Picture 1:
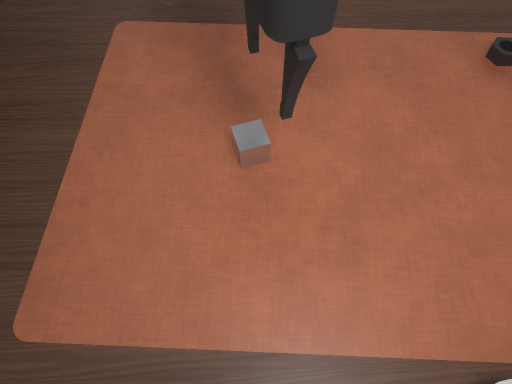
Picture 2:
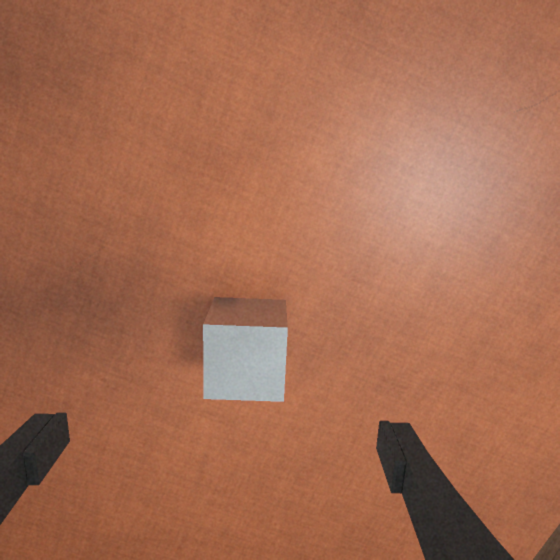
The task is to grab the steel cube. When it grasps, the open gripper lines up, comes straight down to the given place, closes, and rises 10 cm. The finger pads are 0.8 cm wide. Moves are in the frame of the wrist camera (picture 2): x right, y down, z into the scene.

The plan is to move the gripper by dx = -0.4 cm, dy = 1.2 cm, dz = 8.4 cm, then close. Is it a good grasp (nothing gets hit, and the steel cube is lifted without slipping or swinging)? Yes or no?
No
